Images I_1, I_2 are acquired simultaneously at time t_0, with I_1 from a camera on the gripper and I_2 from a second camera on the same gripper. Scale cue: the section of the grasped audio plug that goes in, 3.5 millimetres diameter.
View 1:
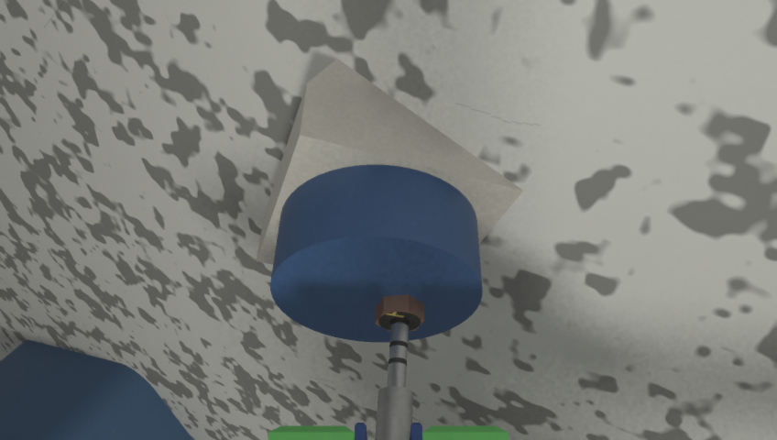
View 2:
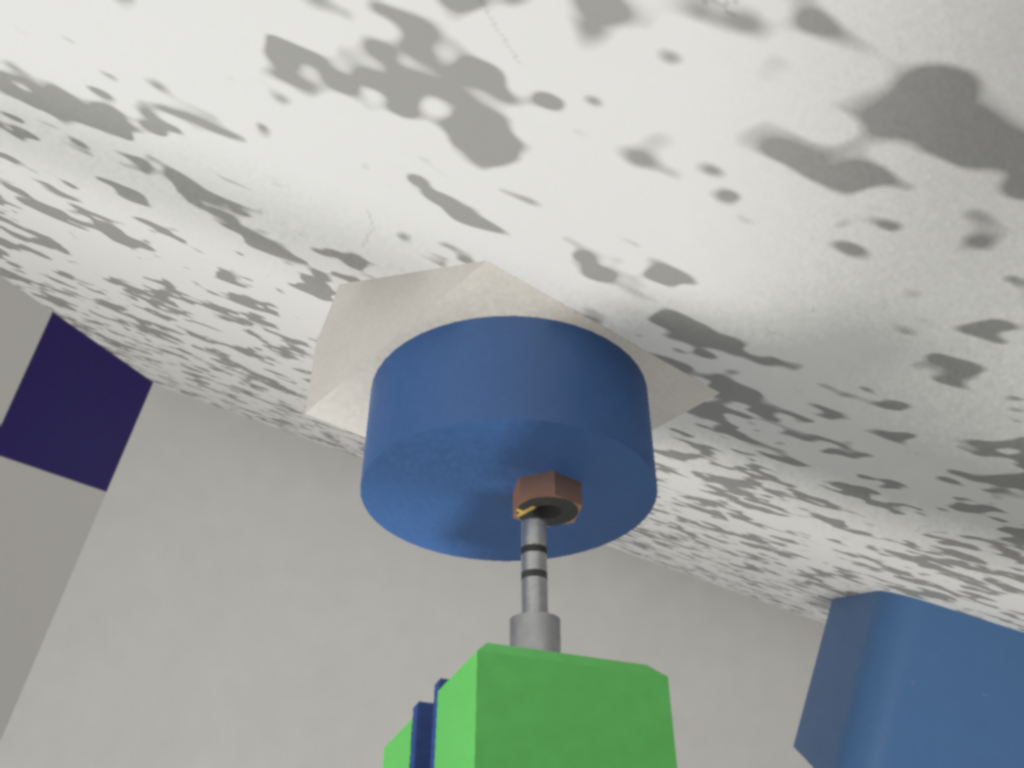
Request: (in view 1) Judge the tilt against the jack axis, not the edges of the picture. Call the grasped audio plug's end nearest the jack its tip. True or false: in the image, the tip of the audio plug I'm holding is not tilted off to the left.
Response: True
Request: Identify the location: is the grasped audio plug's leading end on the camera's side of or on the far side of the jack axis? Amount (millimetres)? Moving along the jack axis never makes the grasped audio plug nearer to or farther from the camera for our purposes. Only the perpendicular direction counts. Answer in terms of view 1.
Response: camera's side, 2.1 mm
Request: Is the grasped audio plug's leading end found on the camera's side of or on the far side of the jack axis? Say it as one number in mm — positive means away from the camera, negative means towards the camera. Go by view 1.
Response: -2.1
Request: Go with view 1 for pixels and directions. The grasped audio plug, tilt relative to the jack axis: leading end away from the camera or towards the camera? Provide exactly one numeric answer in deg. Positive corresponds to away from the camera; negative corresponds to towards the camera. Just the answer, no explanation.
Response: -1
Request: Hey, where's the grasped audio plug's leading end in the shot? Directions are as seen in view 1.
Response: (399, 324)
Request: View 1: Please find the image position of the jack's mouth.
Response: (399, 321)
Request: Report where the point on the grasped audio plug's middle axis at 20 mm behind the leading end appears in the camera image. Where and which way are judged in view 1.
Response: (394, 425)
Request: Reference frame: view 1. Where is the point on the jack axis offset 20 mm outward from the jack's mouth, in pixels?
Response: (398, 419)
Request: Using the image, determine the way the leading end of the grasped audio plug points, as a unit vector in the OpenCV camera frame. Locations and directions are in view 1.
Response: [0.06, -0.82, 0.58]
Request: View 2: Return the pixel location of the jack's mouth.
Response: (547, 511)
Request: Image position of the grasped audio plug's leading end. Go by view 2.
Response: (533, 520)
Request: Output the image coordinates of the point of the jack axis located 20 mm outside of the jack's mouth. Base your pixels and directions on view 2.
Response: (550, 653)
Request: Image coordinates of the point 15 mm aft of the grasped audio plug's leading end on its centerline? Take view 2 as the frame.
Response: (535, 627)
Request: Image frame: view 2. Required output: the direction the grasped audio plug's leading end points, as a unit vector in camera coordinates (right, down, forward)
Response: [0.00, -0.84, 0.54]
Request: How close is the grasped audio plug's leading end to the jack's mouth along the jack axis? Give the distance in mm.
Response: 1.7 mm
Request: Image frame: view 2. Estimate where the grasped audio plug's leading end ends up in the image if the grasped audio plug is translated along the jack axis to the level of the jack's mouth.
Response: (533, 509)
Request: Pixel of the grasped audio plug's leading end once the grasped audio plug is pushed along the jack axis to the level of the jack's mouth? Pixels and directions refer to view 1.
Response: (399, 317)
